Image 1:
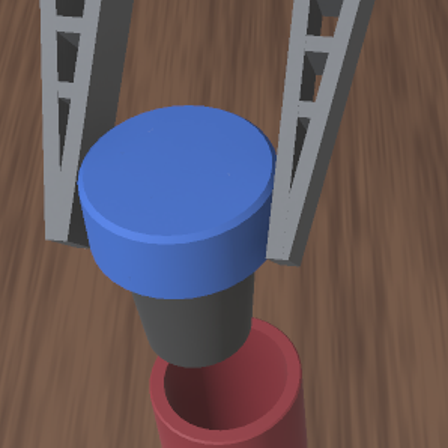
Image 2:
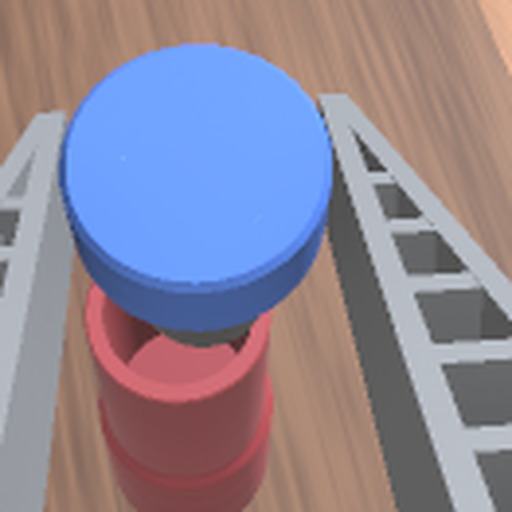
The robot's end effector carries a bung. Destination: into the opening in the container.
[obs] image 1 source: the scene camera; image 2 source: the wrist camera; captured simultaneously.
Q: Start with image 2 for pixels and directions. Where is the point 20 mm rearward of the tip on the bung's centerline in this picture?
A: [200, 232]
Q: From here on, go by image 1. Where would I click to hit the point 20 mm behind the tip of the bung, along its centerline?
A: [190, 258]
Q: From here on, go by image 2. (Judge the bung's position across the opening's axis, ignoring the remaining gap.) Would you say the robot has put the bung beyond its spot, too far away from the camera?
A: No
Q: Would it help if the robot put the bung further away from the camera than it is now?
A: Yes
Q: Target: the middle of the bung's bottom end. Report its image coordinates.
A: [203, 282]
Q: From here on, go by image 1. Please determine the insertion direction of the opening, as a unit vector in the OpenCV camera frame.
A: [-0.02, 0.74, 0.67]
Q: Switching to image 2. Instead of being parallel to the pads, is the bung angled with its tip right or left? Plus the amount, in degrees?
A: 0.0 degrees
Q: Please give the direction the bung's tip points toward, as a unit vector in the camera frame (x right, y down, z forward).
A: [0.01, 0.54, 0.84]
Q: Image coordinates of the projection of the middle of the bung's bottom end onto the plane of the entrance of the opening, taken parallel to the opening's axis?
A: [204, 317]
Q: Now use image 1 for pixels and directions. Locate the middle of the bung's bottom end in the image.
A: [199, 324]
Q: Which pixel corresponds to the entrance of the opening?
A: [226, 375]
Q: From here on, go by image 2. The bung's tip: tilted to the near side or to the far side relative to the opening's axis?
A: Far side
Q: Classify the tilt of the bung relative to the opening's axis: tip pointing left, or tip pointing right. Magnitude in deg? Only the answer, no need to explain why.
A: 0.6 degrees right
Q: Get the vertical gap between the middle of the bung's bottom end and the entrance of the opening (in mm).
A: 14.9
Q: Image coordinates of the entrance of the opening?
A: [177, 309]
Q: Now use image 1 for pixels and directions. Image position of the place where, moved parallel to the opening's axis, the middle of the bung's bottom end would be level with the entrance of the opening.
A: [206, 367]
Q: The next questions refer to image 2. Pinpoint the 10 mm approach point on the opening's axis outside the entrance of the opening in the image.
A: [175, 286]
